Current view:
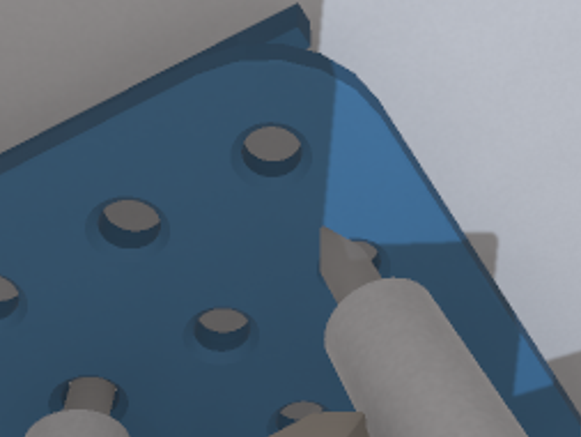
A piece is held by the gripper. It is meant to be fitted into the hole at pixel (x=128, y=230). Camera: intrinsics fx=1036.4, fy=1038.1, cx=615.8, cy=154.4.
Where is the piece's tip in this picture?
[323, 229]
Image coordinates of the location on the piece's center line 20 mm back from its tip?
[376, 319]
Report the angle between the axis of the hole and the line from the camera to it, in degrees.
33
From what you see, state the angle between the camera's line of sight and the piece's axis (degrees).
34
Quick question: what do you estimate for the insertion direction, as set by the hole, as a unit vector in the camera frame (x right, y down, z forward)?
[-0.25, -0.48, 0.84]
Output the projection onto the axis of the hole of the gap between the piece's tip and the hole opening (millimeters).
5.3
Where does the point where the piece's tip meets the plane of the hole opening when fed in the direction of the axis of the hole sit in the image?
[322, 206]
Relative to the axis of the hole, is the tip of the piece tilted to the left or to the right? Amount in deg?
15° left
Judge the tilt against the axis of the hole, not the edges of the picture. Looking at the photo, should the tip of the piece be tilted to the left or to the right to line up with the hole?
To the right.
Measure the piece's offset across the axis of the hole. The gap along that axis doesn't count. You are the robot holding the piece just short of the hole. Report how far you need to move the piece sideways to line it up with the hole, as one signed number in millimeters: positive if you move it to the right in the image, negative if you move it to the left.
-22.2 mm
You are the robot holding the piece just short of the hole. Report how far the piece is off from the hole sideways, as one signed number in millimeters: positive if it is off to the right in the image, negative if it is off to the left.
+22.2 mm
